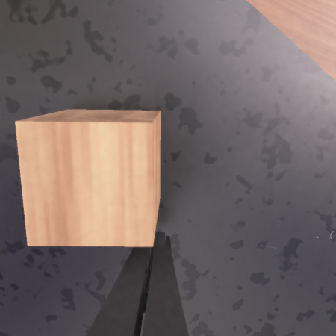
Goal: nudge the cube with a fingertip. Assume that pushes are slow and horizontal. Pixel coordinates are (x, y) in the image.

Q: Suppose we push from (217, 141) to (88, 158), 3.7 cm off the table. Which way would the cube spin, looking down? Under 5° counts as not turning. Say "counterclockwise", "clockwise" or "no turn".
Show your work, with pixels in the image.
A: In the image, it goes mostly left.
The center of mass is at (104, 167). Projected to the push's height, it's at (95, 178).
The push's line passes above the center of mass.
Pushing left, above the center of mass, turns it counterclockwise.
Answer: counterclockwise
